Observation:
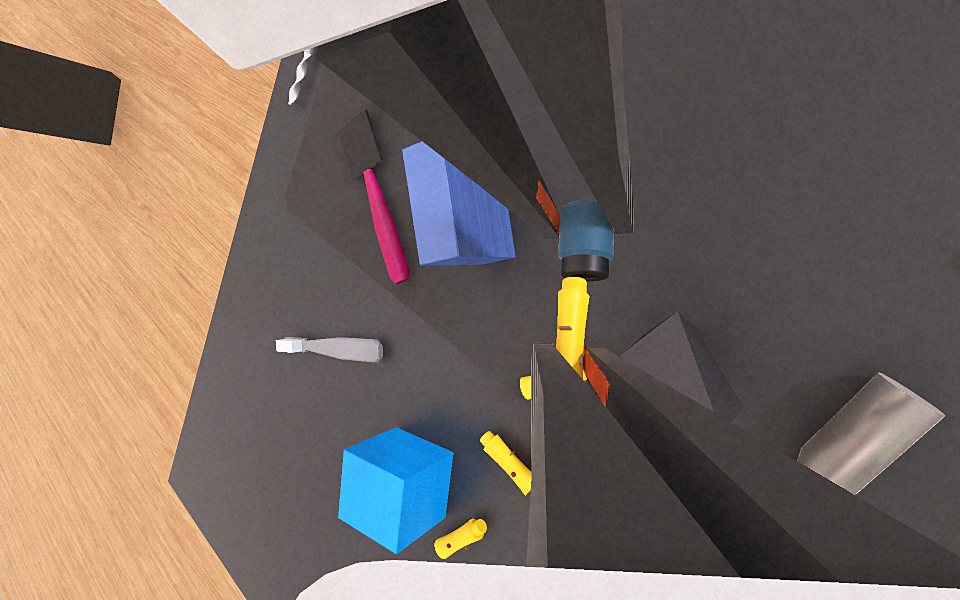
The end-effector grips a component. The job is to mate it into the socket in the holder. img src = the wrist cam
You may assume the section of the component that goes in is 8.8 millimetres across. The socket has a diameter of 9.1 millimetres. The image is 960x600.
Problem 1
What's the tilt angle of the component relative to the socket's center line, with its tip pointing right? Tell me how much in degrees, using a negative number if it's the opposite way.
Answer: +1.3
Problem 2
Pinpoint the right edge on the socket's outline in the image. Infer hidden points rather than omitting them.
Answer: (596, 276)
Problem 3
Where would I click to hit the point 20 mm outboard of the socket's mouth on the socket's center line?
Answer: (582, 326)
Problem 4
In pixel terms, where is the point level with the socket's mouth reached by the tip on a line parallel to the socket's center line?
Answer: (575, 266)
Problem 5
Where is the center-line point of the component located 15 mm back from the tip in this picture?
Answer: (571, 320)
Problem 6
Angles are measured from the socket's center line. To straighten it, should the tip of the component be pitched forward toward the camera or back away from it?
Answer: The tip should be pitched forward toward the camera.
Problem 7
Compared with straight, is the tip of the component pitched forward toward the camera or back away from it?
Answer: The tip is pitched back away from the camera.
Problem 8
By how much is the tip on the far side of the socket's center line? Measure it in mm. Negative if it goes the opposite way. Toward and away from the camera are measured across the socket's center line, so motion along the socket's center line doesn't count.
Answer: -15.3
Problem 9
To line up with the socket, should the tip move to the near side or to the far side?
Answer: Far side
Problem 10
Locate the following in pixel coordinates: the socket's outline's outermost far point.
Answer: (584, 279)
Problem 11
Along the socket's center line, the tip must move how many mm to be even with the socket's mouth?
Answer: 5.4 mm
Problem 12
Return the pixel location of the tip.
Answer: (574, 281)
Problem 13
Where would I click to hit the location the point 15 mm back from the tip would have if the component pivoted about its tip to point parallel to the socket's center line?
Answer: (572, 322)
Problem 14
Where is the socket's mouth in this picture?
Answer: (584, 276)
